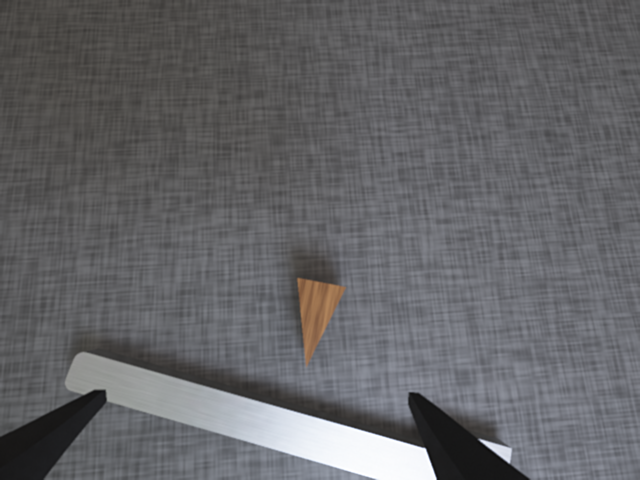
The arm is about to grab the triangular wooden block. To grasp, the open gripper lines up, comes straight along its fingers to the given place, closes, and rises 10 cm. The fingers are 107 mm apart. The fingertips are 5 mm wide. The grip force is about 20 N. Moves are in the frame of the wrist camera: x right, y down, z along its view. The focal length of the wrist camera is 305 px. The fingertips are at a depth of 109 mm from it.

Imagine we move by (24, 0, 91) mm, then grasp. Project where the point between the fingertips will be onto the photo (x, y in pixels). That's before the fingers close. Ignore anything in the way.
(323, 324)

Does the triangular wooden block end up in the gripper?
Yes.

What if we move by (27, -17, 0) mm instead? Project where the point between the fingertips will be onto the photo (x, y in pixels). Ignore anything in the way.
(335, 349)

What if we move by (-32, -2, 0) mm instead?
(170, 390)

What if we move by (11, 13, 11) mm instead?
(292, 416)

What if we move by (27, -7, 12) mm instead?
(333, 363)
